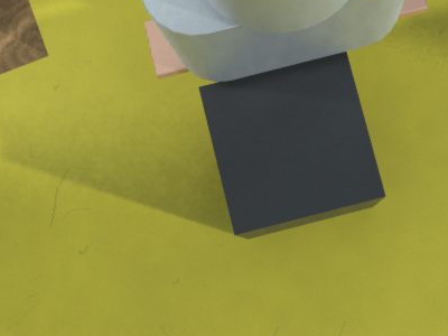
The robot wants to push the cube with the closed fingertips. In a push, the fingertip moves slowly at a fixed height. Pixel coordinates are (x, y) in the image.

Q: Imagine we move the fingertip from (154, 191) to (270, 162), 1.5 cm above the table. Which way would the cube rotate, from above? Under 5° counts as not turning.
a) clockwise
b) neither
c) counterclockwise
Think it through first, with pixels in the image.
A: In the image, it goes mostly right.
The center of mass is at (293, 152). Projected to the push's height, it's at (294, 156).
The push's line passes through the center of mass.
Pushing right, through the center of mass, slides it with almost no turn.
Answer: b
